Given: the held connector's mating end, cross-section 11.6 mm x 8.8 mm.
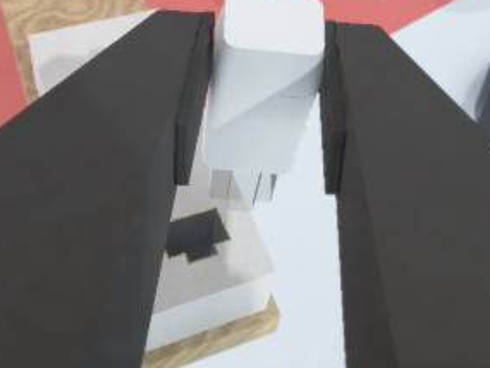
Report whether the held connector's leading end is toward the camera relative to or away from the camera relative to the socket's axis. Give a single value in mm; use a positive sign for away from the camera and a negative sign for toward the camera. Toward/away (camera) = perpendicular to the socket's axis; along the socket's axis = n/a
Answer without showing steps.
+5
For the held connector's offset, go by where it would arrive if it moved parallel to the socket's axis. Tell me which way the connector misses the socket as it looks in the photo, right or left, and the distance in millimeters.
Right, 8 millimeters
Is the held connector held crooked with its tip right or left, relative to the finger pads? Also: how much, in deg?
Left, 5°
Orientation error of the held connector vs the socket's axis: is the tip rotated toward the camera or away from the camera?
Away
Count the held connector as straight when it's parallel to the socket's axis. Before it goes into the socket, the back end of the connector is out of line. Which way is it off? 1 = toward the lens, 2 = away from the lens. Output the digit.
1
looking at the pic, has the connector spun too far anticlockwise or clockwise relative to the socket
clockwise
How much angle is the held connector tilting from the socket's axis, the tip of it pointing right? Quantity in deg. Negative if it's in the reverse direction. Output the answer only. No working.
-1
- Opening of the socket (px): (193, 232)
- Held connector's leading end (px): (239, 185)
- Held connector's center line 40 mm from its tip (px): (268, 53)
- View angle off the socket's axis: 28°
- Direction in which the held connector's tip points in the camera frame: [-0.15, 0.61, 0.78]
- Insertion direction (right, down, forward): [-0.14, 0.63, 0.76]
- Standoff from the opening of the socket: 10 mm
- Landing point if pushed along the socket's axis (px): (235, 212)
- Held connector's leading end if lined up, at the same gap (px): (195, 205)
